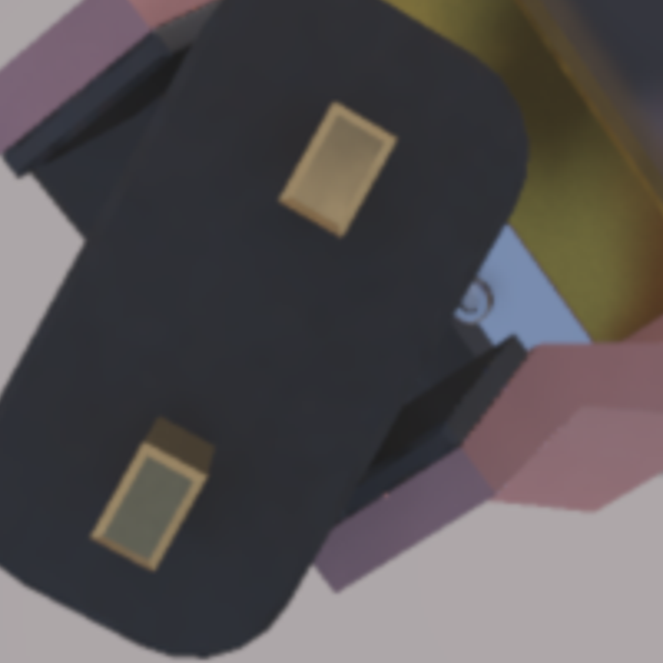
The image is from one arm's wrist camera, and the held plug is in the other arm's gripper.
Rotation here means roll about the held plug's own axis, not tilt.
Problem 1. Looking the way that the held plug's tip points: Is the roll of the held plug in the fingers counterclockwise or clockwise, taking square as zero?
clockwise

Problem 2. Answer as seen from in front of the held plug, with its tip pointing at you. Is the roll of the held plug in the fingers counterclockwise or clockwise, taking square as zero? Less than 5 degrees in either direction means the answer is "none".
counterclockwise

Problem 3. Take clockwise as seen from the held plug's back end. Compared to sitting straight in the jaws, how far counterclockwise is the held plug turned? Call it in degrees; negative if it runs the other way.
-24
